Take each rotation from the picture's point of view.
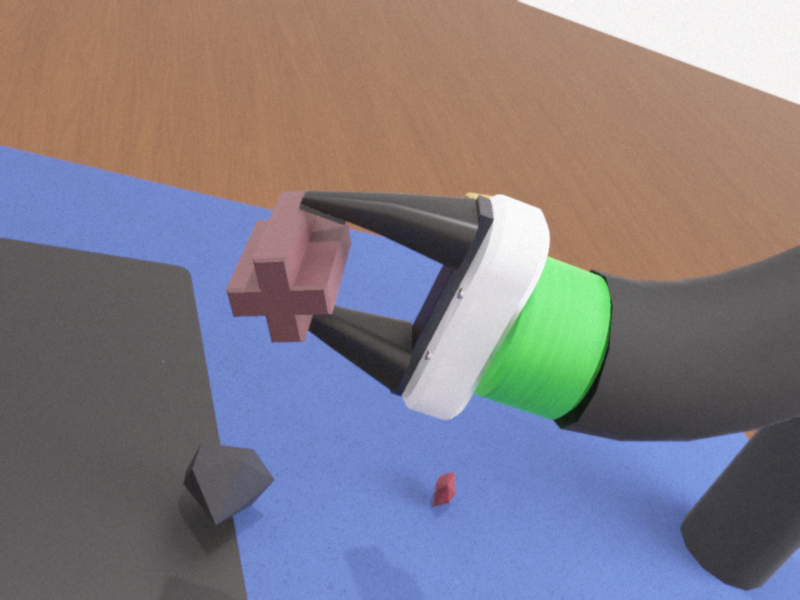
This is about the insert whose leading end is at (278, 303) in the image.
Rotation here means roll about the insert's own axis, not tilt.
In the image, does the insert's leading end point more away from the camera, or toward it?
Toward
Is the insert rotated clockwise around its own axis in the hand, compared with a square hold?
No
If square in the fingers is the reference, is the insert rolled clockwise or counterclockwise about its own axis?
Counterclockwise
